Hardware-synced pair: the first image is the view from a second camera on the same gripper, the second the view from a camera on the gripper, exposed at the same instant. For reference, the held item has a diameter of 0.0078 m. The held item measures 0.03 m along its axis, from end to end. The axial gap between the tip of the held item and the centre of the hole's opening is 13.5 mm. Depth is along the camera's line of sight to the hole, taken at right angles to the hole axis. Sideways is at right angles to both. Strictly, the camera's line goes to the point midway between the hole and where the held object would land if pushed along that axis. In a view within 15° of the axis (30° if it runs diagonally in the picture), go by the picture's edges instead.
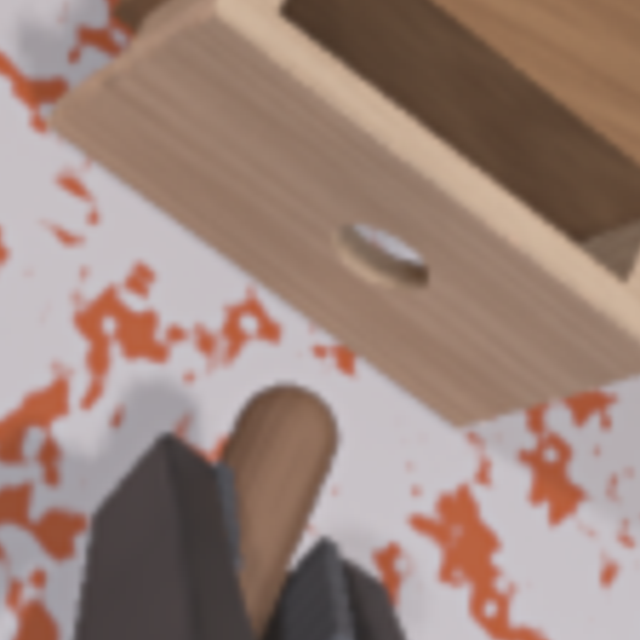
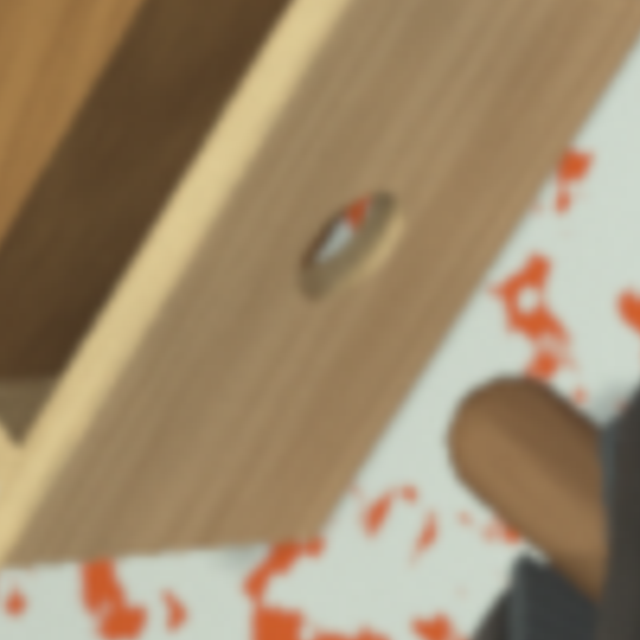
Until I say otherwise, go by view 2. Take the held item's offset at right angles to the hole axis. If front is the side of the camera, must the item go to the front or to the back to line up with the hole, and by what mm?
To the back, 1 mm.

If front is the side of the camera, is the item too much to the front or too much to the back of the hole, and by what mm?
Too much to the front, 1 mm.

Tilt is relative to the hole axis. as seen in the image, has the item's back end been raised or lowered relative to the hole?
it's been raised.

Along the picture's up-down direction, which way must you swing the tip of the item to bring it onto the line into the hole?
Upward

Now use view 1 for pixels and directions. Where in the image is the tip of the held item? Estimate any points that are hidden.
(305, 392)

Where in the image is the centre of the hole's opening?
(380, 258)

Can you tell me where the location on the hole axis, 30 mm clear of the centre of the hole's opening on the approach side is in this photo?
(206, 594)

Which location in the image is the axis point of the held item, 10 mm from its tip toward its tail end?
(254, 512)

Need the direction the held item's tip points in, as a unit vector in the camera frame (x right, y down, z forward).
[0.38, -0.82, 0.43]

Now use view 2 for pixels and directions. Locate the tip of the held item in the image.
(468, 403)

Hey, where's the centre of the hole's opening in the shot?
(350, 247)

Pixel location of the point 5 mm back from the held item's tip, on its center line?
(527, 453)

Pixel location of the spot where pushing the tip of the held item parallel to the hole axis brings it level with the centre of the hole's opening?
(324, 260)

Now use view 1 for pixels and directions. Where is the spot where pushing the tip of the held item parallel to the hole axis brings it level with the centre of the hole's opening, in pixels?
(380, 245)
